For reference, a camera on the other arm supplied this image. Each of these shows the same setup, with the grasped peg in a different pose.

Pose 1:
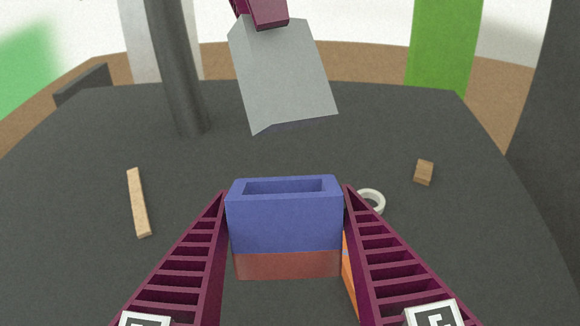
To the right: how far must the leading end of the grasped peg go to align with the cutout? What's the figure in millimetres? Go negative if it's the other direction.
-6.4
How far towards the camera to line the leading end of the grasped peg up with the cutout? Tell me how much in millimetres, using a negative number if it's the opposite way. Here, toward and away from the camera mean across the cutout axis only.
-0.6
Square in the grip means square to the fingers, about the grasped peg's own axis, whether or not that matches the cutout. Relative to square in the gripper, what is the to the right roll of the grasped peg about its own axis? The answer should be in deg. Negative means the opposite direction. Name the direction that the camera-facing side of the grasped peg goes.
+26
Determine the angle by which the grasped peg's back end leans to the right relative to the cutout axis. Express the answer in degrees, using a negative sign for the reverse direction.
-13
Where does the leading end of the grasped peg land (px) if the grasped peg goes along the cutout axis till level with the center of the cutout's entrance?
(299, 186)

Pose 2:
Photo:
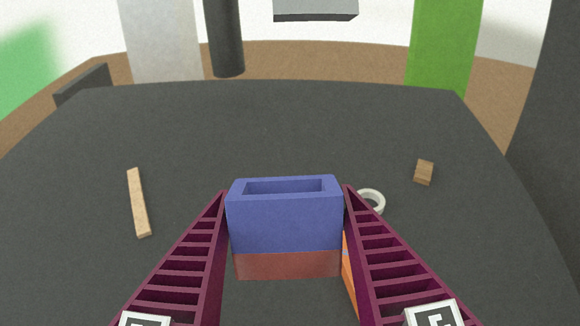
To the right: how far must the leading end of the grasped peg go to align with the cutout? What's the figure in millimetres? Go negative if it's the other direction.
-15.2
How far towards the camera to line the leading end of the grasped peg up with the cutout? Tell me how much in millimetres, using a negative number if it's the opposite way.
+0.8
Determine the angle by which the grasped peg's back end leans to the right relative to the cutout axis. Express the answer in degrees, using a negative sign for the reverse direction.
0
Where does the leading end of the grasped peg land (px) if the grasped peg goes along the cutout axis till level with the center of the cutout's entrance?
(320, 184)

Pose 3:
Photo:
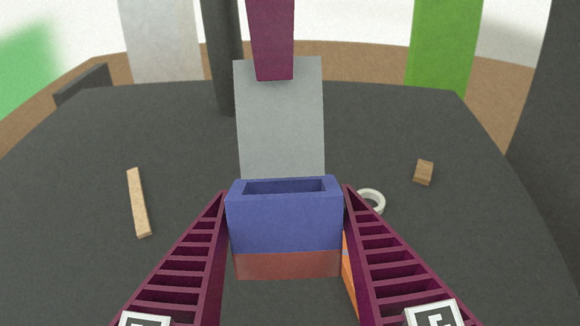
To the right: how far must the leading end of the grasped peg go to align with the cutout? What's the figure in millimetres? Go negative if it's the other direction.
0.0
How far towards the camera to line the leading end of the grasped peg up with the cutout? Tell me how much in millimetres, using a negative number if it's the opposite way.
0.0
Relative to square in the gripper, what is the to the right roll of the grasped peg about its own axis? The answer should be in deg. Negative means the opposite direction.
0
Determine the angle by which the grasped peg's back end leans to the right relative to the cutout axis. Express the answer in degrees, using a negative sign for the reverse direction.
0
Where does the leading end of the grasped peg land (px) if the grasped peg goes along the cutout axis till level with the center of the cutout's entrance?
(283, 186)

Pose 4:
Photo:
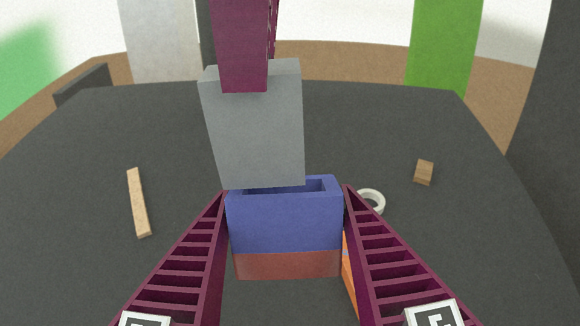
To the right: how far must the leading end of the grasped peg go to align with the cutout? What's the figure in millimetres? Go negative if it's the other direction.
+7.6
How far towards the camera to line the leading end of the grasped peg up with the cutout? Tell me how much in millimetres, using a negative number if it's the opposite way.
-0.6
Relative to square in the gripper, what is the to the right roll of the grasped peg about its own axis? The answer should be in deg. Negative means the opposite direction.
0
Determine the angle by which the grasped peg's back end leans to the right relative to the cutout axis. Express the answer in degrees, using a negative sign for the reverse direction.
-2
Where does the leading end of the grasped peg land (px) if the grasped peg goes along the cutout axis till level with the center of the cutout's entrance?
(265, 188)

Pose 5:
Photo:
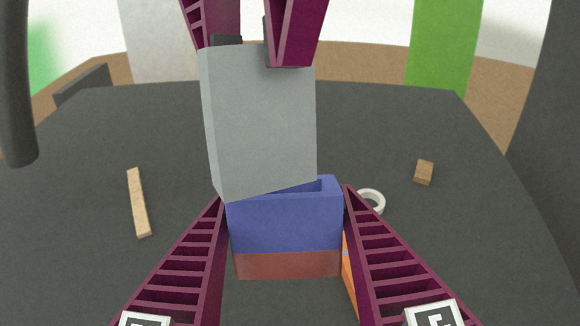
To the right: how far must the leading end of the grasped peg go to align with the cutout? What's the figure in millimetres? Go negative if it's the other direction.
+7.3
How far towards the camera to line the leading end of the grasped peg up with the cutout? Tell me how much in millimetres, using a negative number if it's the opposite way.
-20.8
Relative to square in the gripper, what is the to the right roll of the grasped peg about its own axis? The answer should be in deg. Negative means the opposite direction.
-24
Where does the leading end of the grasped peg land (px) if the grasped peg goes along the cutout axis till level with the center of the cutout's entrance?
(265, 206)

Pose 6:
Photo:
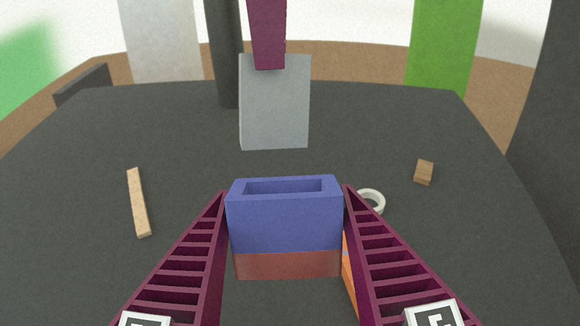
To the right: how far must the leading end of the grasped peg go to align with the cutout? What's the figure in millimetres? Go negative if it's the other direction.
+4.0
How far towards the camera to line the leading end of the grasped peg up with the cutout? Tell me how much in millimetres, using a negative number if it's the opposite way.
+31.0
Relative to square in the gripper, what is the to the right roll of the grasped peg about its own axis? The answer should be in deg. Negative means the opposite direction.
+13
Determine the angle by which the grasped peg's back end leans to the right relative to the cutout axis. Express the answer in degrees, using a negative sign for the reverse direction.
+4
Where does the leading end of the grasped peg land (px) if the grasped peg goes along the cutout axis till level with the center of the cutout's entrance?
(274, 167)

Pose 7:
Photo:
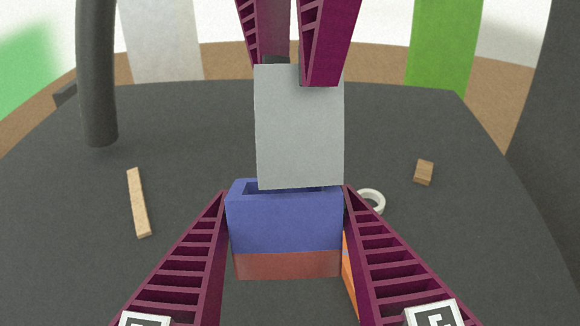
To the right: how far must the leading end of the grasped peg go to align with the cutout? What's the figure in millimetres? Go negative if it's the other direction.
-6.0
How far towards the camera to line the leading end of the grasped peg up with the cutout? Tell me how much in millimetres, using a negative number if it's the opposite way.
-4.4
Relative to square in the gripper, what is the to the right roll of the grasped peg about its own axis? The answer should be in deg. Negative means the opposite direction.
-26
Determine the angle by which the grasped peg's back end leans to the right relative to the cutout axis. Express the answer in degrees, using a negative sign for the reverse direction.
+1
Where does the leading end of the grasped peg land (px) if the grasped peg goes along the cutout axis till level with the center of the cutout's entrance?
(298, 189)

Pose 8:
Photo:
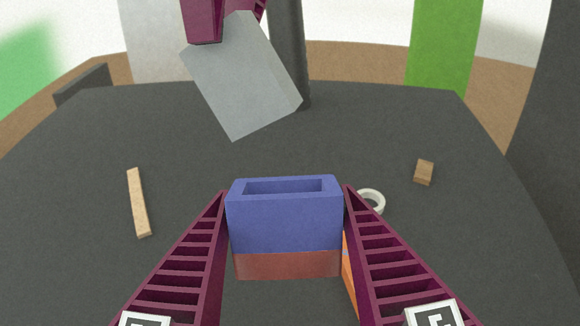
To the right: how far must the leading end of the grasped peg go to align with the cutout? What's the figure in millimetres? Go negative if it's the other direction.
+5.3
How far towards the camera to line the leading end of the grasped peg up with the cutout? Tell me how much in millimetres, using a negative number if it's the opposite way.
+10.7
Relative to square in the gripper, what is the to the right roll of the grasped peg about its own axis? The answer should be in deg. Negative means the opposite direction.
-5
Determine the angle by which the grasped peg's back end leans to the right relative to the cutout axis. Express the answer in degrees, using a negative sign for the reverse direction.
-27
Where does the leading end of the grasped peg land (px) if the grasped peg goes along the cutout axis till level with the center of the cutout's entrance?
(271, 179)
